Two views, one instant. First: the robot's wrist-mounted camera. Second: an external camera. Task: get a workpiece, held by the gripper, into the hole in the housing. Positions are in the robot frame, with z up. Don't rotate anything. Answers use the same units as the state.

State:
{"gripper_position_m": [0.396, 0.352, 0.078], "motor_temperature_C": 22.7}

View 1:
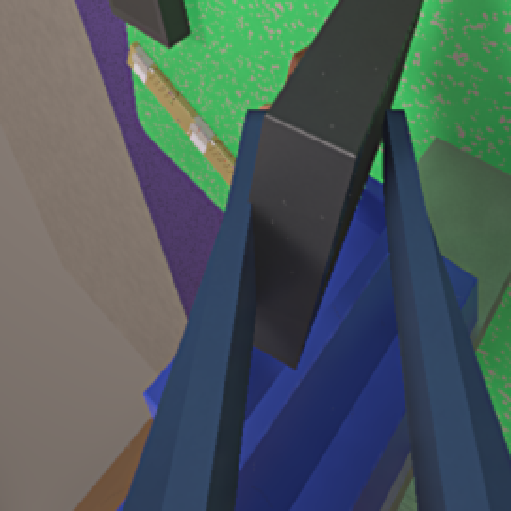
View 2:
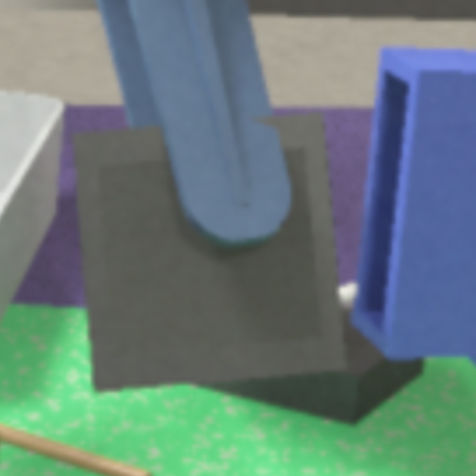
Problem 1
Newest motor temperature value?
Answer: 22.7 C
